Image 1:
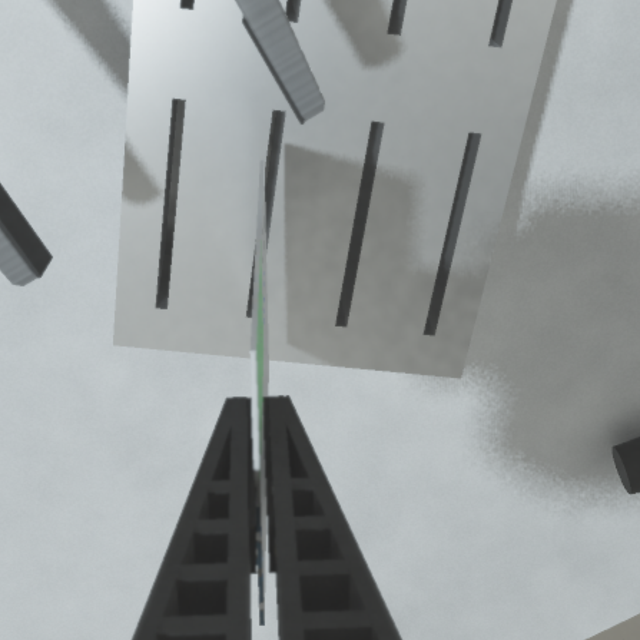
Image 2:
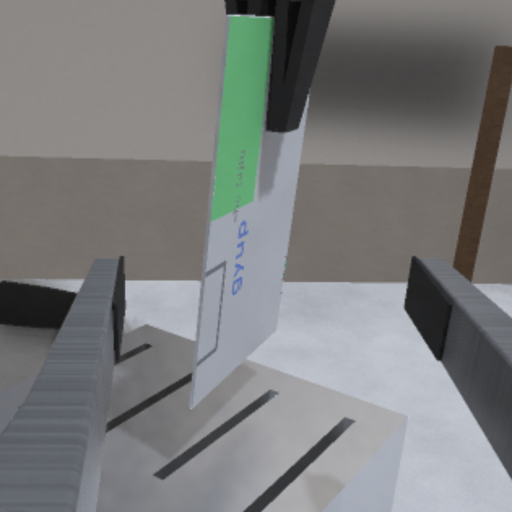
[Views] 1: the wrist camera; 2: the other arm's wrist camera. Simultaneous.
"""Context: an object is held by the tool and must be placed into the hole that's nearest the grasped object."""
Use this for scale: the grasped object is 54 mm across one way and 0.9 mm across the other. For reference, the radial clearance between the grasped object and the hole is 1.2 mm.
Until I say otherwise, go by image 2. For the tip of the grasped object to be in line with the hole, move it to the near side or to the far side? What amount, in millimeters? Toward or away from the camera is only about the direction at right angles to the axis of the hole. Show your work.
Image 2: tip at (237, 364), hole at (222, 429)
Image 1: tip at (264, 268), hole at (264, 219)
Let g be the gap along the axis, d the offset away from image 2's camera, and s the offset to the right in image 2
s ≈ 2.6 mm
In image 2 it looks 17.1 mm out along the axis: 0.85 g + 0.52 d = 17.1
In image 1 it looks 11.6 mm out along the axis: 0.38 g + 0.87 d + 0.32 s = 11.6
Solving: g = 17.1 mm, d = 4.9 mm
Answer: near side, 4.9 mm
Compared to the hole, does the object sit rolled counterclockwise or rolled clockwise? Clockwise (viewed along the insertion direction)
counterclockwise
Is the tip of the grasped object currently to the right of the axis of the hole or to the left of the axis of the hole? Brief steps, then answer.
Tip at (237, 364), hole at (222, 429)
Gap along the axis ≈ 17.0 mm
Pushed straight in, it lands at (233, 420)
Its miss has a component of 9.6 px right
Scale that way ≈ 3.72 px/mm
Offset = 9.6 / 3.72 = 2.6 mm
Answer: right
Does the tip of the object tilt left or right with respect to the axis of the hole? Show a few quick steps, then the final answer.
Tip at (237, 364)
50 mm back along its center line: (260, 178)
If it were straight, that would be at (253, 177)
The difference has a component of 7.0 px right
At about 4.2 px/mm, that's 7.0 / 4.2 = 1.7 mm
Its rear end leans asin(1.7 / 50) = 2° that way, so its tip points left
Answer: left
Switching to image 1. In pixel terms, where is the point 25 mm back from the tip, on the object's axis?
(263, 317)
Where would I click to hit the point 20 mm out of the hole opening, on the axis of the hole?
(266, 252)
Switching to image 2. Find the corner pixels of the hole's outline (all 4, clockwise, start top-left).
(152, 475), (270, 389), (279, 392), (162, 480)
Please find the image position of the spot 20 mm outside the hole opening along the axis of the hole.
(227, 362)
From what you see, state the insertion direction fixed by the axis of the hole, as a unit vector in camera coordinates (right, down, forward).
[-0.04, 0.93, 0.36]
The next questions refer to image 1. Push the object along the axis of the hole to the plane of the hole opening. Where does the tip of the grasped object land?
(263, 240)
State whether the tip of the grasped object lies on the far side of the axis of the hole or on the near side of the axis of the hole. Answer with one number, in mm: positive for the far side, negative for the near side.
+5.6
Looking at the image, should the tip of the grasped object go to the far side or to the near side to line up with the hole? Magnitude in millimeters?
near side, 5.6 mm
